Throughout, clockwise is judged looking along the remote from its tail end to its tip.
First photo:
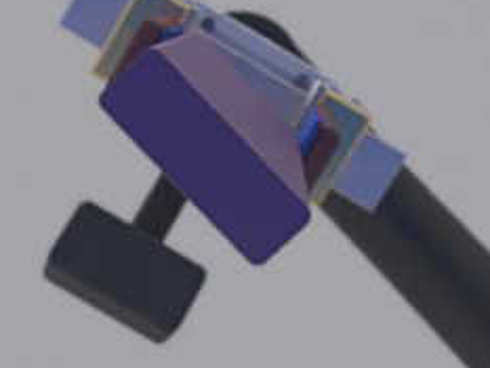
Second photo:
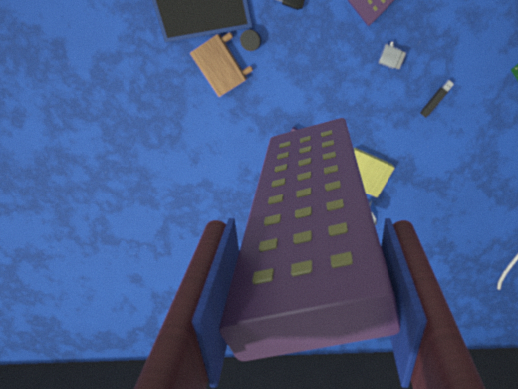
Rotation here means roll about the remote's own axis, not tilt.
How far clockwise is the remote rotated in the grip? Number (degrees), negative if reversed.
-15.9
